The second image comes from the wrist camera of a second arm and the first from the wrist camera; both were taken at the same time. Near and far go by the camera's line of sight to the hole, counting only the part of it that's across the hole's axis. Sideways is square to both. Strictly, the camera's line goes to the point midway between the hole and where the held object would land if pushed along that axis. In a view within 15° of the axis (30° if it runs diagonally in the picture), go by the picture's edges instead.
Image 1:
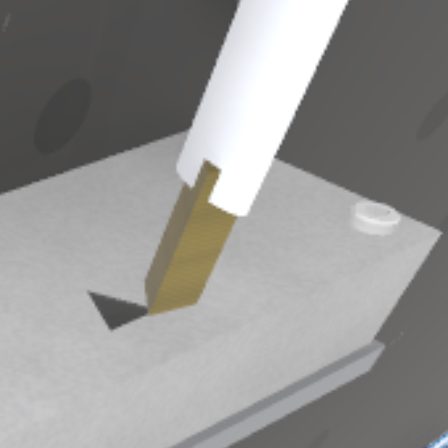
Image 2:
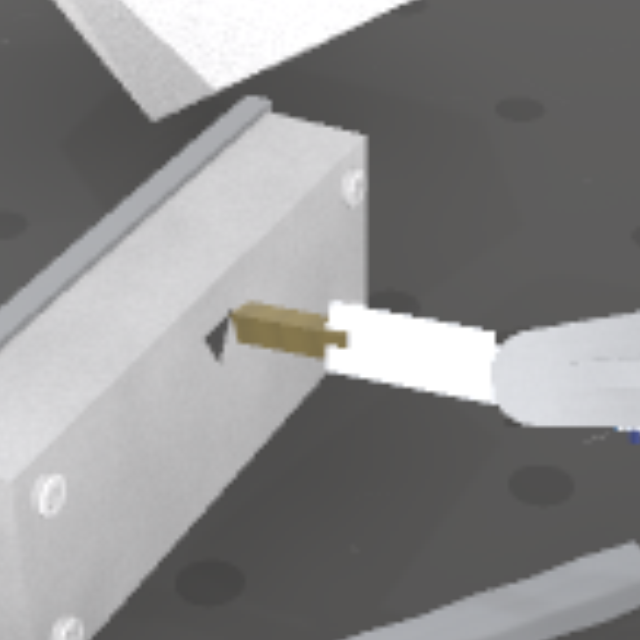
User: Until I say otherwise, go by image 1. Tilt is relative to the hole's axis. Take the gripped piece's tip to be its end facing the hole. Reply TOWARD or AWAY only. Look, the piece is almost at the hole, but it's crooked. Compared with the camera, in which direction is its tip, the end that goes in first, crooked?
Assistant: AWAY

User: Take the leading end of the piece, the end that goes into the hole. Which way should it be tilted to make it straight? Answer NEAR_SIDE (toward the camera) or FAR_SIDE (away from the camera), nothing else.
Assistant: NEAR_SIDE

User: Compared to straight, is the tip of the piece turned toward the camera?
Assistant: No

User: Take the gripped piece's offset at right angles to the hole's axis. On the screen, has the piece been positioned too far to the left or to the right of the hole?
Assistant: It has been positioned too far to the right.

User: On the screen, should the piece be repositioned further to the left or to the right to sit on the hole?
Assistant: It should be repositioned further to the left.

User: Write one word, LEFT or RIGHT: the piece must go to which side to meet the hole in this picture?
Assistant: LEFT

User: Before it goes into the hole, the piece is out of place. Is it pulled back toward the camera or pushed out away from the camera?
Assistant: Pulled back

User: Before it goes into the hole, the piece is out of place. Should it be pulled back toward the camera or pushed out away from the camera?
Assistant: Pushed out

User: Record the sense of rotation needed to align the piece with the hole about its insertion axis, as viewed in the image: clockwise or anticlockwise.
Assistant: anticlockwise

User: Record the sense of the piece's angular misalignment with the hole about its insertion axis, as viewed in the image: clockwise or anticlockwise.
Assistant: clockwise

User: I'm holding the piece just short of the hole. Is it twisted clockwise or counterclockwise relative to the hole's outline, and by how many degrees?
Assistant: Clockwise, 15 degrees.
